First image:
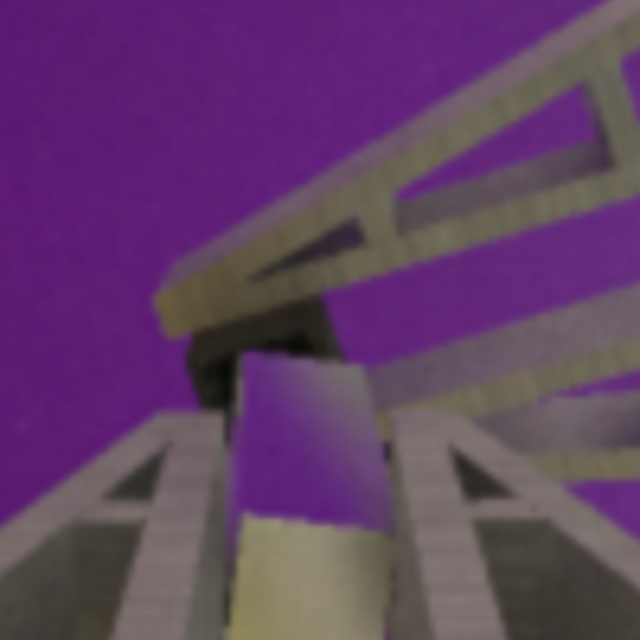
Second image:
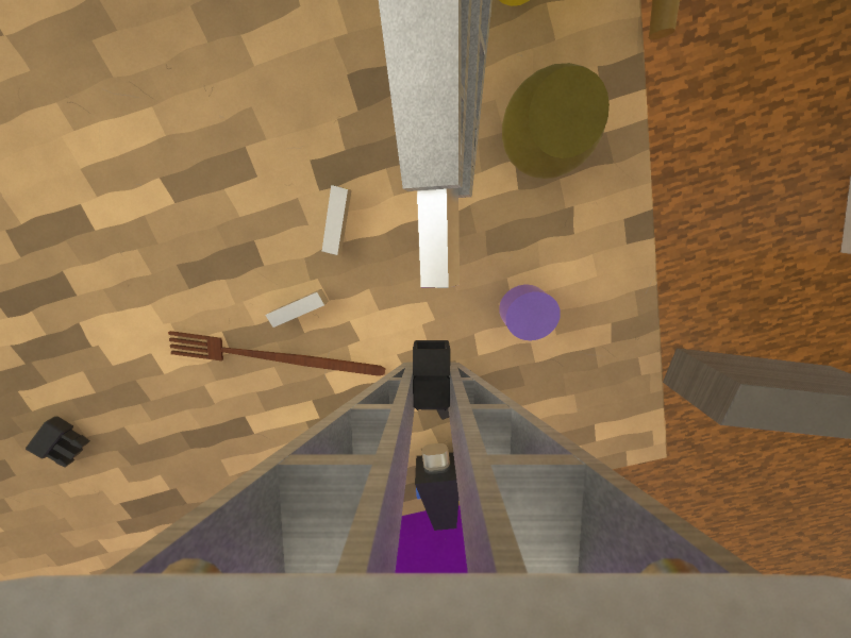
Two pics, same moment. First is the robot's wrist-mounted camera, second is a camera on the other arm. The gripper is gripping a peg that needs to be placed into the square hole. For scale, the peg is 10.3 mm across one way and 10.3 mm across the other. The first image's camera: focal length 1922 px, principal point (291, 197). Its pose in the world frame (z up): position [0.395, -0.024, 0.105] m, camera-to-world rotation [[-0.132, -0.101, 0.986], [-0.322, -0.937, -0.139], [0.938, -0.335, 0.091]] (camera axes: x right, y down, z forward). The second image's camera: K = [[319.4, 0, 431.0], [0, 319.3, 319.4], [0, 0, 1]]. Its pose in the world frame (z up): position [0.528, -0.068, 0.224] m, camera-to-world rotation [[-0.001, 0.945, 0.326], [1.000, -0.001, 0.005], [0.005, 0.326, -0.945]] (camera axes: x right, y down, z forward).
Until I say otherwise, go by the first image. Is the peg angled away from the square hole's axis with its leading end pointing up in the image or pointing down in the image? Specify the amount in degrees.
1° up
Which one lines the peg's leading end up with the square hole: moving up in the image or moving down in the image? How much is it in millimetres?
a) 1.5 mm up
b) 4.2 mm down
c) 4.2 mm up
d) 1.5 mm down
b
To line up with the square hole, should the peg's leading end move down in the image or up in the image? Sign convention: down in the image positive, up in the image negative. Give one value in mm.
4.2
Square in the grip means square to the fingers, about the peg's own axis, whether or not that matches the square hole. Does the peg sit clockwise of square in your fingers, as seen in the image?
Yes
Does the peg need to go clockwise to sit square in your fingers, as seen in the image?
No
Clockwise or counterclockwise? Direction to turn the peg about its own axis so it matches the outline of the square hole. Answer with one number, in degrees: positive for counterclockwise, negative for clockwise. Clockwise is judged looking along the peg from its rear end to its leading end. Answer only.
26
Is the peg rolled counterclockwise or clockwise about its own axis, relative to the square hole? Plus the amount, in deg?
26° clockwise
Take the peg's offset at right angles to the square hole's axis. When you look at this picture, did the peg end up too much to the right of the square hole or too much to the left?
right
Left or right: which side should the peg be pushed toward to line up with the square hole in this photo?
left
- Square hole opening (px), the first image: (270, 398)
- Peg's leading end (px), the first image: (294, 416)
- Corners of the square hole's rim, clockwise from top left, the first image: (201, 364), (305, 330), (340, 432), (236, 466)
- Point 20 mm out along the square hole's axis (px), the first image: (266, 457)
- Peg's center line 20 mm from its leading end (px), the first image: (301, 492)
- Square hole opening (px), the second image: (431, 344)
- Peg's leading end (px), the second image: (440, 286)
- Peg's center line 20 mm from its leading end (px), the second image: (439, 227)
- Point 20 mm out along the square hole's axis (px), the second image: (431, 291)
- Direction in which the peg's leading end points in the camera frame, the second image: [0.03, 0.98, 0.21]
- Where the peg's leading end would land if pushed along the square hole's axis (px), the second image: (440, 347)
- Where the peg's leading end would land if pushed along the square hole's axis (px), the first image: (295, 356)
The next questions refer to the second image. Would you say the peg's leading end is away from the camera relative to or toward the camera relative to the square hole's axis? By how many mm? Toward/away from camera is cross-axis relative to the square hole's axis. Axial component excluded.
3.6 mm toward
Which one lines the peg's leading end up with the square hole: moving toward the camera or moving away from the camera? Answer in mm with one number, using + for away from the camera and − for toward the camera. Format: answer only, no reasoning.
3.6
